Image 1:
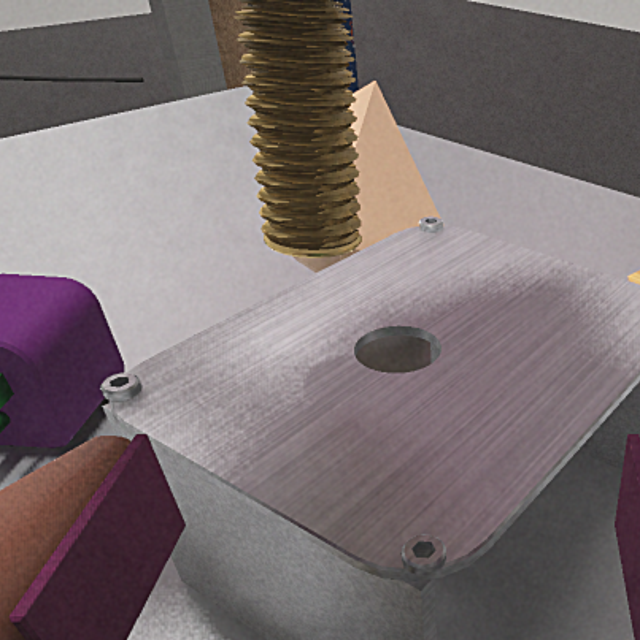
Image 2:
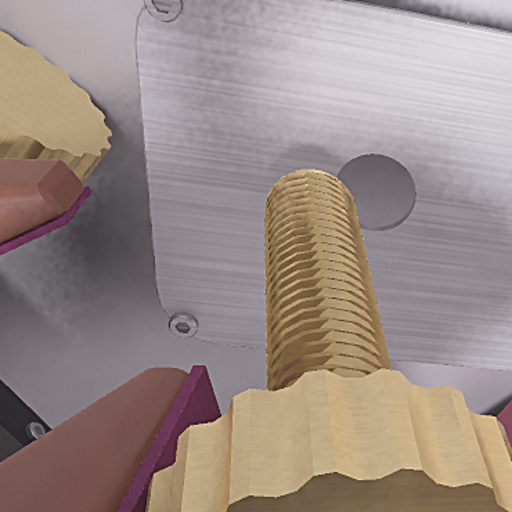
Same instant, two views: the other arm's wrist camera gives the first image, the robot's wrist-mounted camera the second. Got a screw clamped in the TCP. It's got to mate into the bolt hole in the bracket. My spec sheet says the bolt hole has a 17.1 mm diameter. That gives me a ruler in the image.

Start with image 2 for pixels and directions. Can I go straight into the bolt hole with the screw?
Not yet. Swing the screw's rear end 6° to the left, pivoting on its tip. Move the screw 11.9 mm to the right and 6.2 mm away from the viewer. Then slide it straight in.
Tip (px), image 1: (313, 242)
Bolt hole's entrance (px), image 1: (398, 348)
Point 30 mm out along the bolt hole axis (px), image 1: (386, 194)
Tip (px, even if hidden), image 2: (311, 210)
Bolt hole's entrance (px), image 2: (375, 193)
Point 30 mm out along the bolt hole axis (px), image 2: (376, 263)
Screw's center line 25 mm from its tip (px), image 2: (319, 281)
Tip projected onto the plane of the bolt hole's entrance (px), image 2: (318, 157)
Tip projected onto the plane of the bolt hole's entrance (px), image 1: (332, 366)
